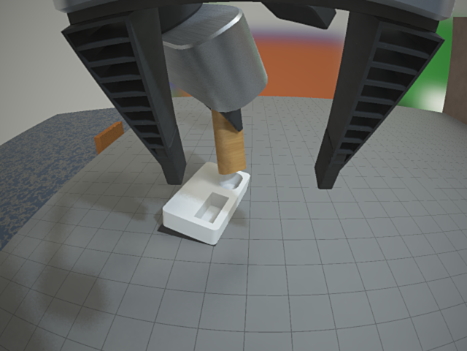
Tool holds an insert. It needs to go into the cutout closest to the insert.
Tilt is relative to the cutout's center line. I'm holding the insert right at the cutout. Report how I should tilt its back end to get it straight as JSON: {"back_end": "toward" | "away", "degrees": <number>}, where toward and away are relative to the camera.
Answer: {"back_end": "toward", "degrees": 13}
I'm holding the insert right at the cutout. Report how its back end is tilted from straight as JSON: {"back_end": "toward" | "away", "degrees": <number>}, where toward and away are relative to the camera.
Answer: {"back_end": "away", "degrees": 13}
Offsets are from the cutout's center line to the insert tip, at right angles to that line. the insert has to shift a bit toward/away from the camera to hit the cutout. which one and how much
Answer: away, 3.2 mm
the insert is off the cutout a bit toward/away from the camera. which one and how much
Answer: toward, 3.2 mm
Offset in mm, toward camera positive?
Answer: 3.2 mm
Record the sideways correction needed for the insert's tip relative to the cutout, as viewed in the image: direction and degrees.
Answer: Left, 15°
